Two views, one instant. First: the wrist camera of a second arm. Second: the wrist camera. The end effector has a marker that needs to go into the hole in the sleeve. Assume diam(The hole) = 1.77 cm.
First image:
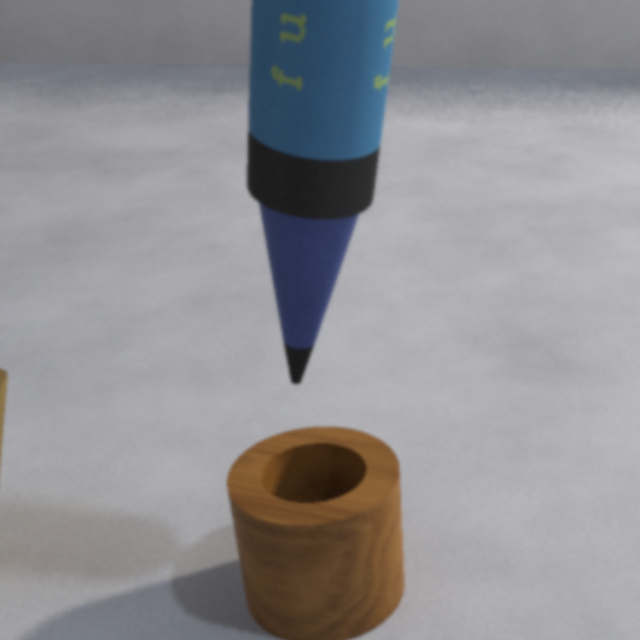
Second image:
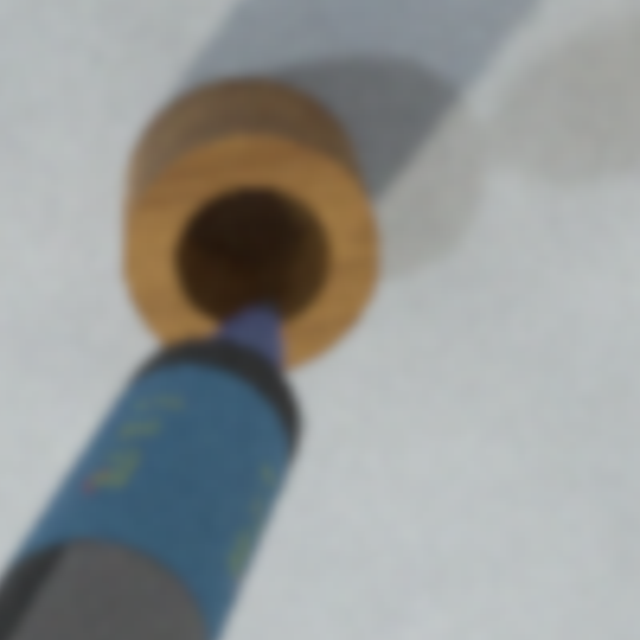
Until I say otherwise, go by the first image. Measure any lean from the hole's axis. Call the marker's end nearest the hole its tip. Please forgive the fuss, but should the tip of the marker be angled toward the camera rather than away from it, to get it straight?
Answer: Yes
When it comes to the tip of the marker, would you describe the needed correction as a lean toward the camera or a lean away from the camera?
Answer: Toward
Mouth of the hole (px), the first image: [314, 471]
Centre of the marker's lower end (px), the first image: [296, 381]
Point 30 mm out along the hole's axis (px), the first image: [296, 307]
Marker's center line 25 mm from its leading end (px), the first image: [307, 239]
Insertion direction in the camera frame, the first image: [0.02, 0.86, 0.52]
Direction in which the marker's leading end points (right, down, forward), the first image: [-0.16, 0.77, 0.62]
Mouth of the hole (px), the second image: [253, 259]
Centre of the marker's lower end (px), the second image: [271, 308]
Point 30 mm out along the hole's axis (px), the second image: [267, 360]
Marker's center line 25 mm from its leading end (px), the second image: [226, 393]
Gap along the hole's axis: 17.4 mm
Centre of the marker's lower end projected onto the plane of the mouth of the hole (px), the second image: [263, 252]
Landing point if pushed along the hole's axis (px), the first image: [306, 472]
